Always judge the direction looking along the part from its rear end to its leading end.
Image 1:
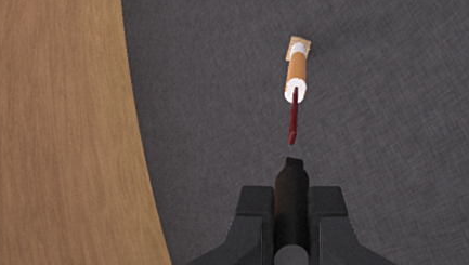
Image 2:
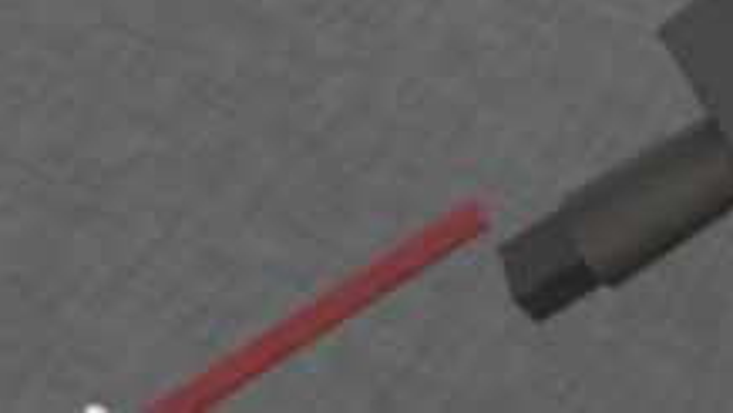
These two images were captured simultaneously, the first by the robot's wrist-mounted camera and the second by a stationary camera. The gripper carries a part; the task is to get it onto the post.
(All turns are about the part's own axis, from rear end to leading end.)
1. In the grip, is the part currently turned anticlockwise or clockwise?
Clockwise
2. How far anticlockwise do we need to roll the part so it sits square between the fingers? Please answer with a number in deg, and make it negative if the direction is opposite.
12.3
